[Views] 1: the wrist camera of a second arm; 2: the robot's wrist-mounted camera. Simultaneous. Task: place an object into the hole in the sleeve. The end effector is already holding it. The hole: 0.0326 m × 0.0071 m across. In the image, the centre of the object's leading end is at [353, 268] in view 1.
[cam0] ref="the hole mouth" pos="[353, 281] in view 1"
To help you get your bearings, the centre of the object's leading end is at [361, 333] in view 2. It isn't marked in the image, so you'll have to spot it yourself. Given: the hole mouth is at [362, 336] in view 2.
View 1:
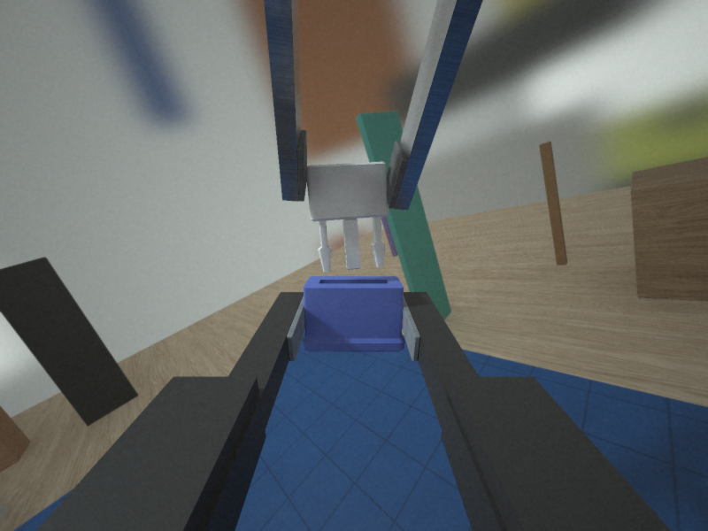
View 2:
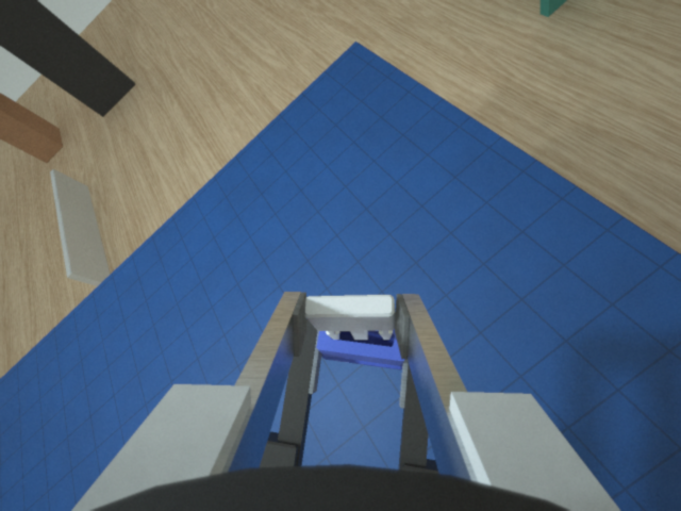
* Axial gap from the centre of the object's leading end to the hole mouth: 6.6 mm
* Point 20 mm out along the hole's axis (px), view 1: [353, 240]
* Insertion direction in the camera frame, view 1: [0.00, 0.98, 0.21]
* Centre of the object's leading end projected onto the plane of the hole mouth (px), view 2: [361, 336]
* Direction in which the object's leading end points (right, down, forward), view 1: [0.07, 0.98, 0.17]
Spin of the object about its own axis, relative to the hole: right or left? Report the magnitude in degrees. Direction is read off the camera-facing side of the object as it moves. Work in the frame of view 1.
Right, 6.9°
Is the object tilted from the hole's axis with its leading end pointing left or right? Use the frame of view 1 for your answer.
Right
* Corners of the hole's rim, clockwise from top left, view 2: [331, 325], [394, 333], [393, 347], [329, 338]
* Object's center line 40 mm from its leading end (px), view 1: [346, 180]
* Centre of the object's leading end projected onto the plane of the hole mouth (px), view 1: [353, 281]
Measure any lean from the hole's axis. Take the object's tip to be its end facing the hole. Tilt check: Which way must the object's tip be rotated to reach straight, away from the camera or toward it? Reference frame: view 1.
The tip must be rotated 2.4° away from the camera.
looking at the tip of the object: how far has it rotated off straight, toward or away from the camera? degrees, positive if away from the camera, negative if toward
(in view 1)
-2.4°
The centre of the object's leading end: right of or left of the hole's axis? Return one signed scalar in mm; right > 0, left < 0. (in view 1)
-0.1
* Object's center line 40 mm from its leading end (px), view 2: [350, 310]
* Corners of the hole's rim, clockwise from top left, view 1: [320, 279], [386, 279], [388, 283], [318, 283]
